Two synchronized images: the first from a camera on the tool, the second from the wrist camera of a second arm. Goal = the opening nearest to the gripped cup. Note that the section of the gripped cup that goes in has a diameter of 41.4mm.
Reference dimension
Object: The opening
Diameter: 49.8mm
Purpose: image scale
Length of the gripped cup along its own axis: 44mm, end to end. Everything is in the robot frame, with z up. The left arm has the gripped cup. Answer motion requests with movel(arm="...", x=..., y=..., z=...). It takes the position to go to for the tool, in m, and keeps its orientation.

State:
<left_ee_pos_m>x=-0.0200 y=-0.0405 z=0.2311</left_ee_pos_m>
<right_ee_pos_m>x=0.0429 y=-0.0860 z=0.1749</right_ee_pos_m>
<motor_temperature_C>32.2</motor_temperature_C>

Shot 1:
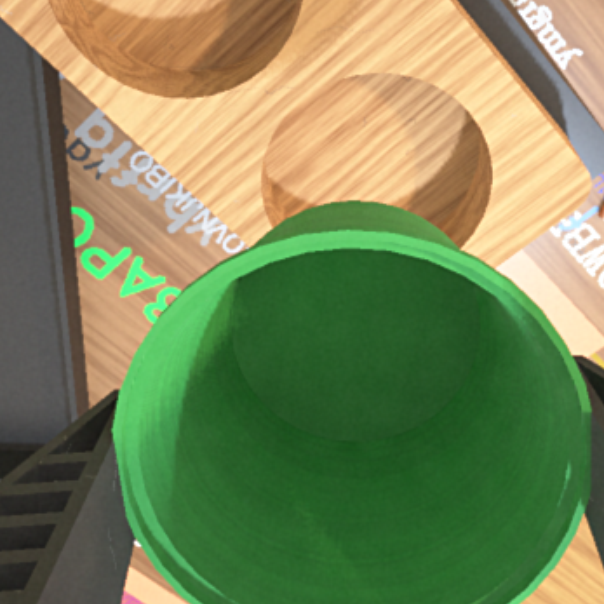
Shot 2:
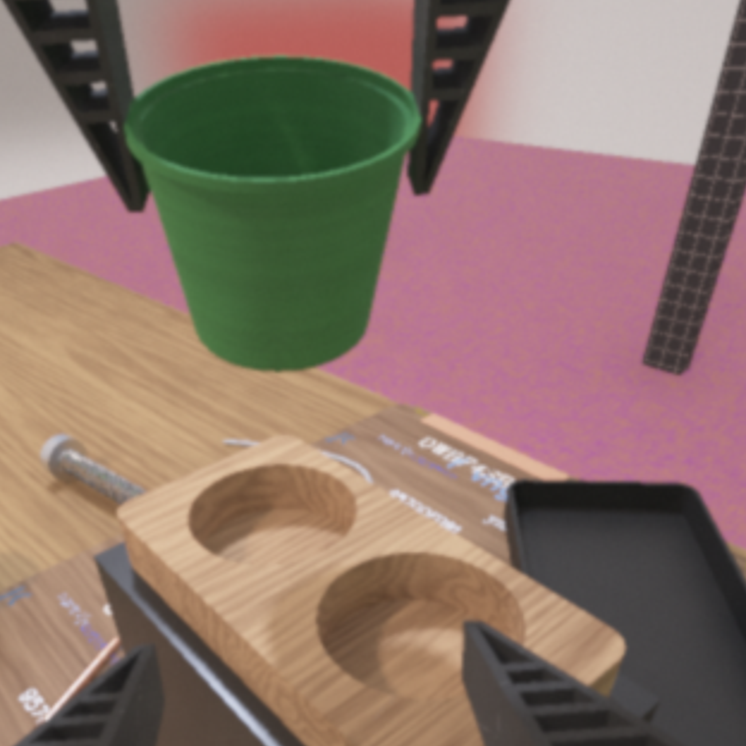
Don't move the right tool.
movel(arm="right", x=0.0429, y=-0.0860, z=0.1749)

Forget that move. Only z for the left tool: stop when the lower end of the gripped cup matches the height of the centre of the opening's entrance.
movel(arm="left", x=-0.0200, y=-0.0405, z=0.1729)
